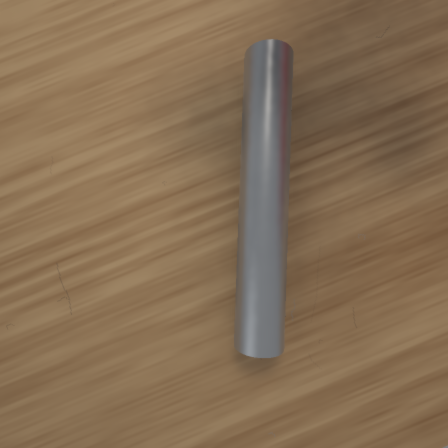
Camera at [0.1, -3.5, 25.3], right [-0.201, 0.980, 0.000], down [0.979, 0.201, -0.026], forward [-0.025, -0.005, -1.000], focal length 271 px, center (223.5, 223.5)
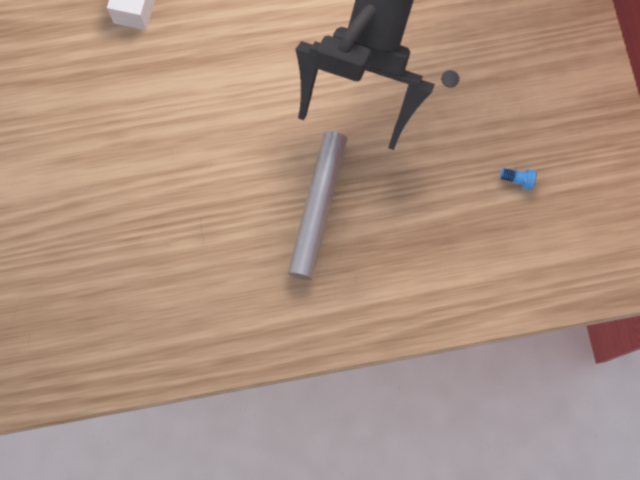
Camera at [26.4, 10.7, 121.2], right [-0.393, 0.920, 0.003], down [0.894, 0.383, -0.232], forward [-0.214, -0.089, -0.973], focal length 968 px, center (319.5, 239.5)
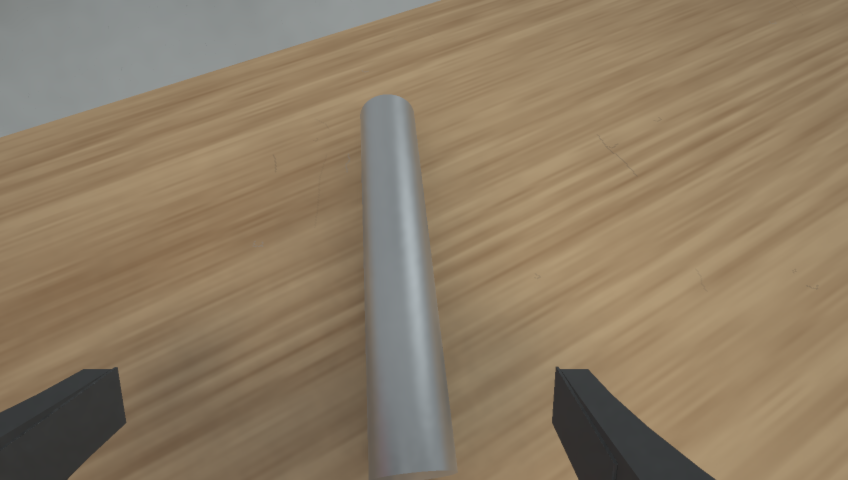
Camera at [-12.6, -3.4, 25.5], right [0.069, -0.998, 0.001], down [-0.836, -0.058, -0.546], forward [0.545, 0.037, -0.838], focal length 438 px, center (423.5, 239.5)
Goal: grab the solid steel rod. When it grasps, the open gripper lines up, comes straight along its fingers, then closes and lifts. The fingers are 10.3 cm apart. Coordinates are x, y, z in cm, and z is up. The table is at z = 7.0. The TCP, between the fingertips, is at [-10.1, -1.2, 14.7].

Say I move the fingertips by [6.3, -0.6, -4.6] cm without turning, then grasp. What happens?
It slips out of the fingers as they lift.

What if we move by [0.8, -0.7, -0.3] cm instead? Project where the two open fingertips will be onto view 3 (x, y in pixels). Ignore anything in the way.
[169, 366] and [573, 365]
